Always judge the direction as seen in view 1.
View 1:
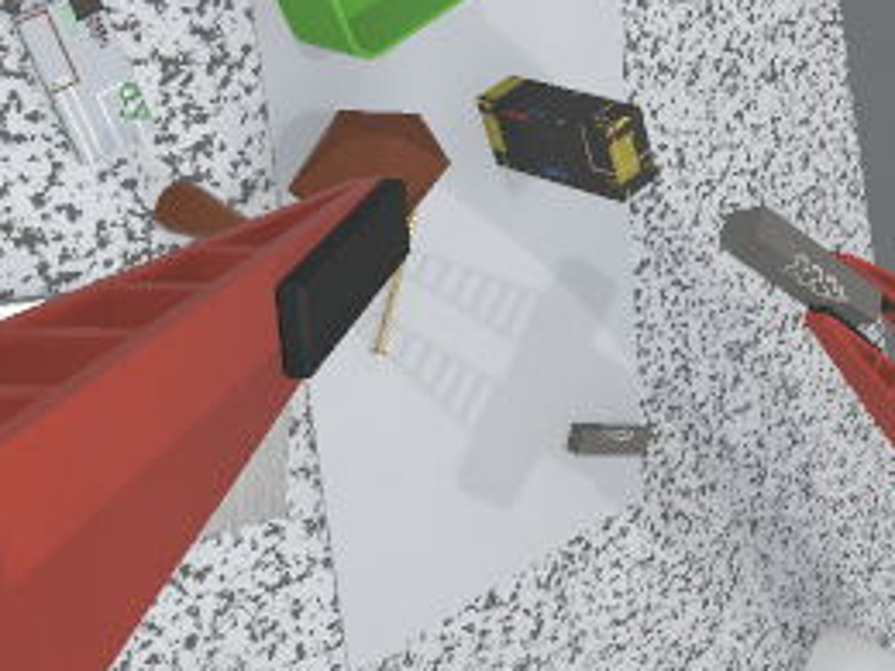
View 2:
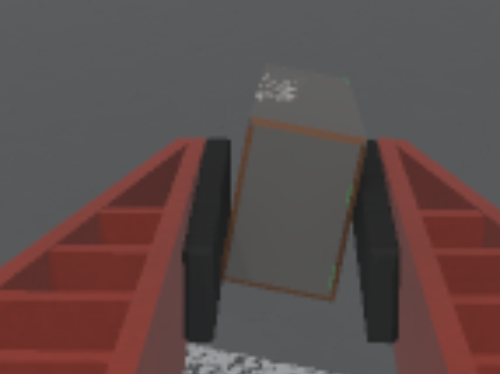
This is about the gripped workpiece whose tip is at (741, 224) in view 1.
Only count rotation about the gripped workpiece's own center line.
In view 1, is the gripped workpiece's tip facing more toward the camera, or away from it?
toward
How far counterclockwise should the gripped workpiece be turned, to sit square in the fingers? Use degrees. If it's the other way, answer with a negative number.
-11
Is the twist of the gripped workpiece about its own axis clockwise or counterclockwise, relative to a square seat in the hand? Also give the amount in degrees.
11° counterclockwise
